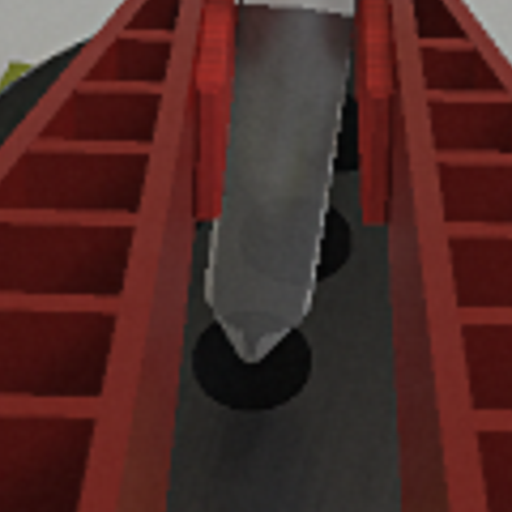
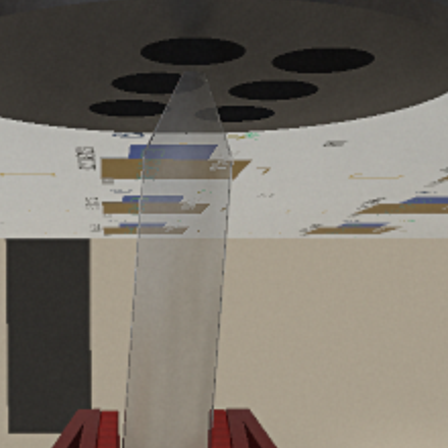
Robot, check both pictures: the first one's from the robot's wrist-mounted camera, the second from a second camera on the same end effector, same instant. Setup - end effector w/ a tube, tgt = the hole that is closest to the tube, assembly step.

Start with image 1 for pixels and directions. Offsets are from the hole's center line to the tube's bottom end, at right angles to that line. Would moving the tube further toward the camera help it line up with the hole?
No

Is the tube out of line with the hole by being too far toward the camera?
Yes

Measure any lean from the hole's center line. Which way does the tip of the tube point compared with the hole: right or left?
Left
